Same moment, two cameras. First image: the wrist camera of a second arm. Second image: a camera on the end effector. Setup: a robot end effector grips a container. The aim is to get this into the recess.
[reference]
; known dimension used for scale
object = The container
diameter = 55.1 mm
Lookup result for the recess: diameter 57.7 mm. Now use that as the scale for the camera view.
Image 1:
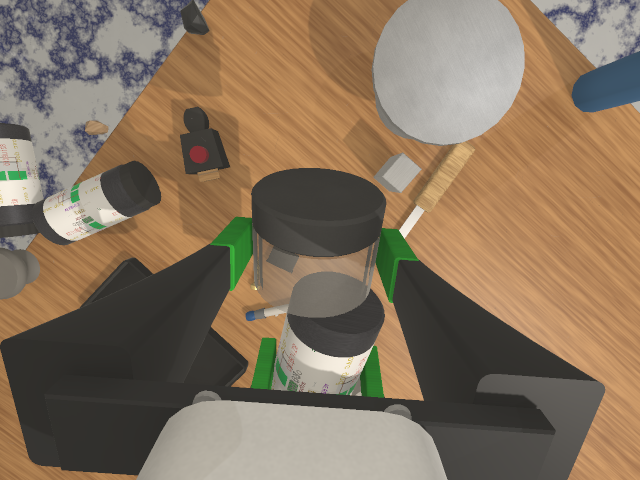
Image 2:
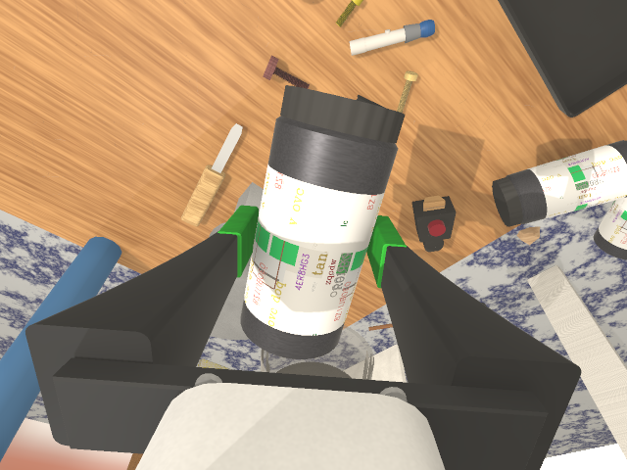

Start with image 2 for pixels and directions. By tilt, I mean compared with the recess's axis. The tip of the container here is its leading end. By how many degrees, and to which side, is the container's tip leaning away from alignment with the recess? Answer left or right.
9 degrees, left
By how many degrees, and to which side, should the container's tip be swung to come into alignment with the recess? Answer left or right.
9 degrees, right
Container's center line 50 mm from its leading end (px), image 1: [320, 356]
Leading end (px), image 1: [339, 299]
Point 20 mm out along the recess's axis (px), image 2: [320, 321]
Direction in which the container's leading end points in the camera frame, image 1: [0.22, -0.83, -0.52]
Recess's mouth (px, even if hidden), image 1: [312, 276]
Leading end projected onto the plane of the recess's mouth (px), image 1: [342, 278]
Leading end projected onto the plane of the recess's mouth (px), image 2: [289, 349]
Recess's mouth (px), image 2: [317, 351]
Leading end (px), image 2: [290, 326]
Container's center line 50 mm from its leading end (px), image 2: [310, 244]
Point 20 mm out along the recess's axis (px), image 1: [310, 303]
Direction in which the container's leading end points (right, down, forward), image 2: [-0.22, 0.91, 0.34]
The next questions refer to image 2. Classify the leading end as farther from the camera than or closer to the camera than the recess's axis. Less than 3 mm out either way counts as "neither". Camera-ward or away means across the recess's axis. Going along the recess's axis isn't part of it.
neither
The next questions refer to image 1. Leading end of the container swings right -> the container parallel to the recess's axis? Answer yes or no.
No
